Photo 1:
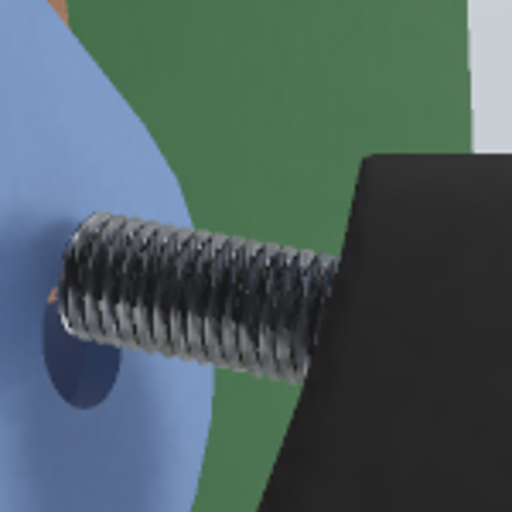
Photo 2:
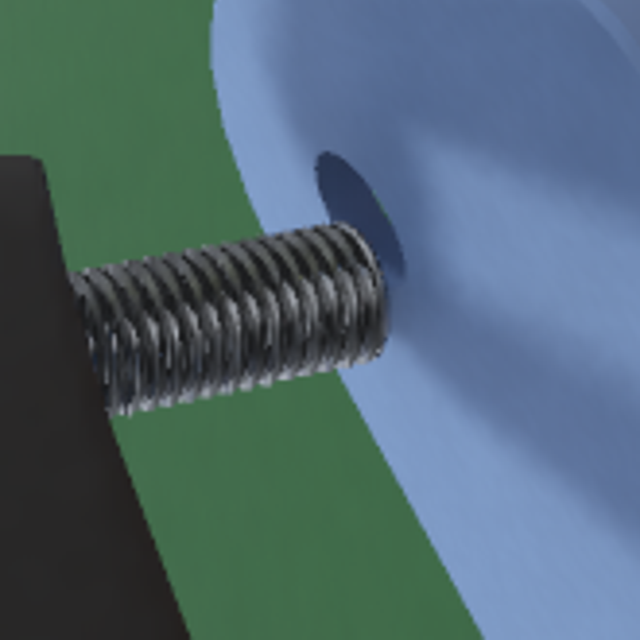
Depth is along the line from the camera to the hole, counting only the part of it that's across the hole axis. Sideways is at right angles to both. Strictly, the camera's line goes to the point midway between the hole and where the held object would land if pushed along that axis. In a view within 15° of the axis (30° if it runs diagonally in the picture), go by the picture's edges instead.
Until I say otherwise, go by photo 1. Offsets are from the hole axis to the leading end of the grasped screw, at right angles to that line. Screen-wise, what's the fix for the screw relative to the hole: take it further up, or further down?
Take it further down on the screen.
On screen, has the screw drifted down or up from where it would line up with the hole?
Up
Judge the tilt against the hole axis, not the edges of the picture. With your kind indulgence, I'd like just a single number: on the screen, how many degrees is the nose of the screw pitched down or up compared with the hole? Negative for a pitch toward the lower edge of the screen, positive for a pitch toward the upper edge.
+18°
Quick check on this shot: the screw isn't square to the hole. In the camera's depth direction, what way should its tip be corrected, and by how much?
Away from the camera, 7°
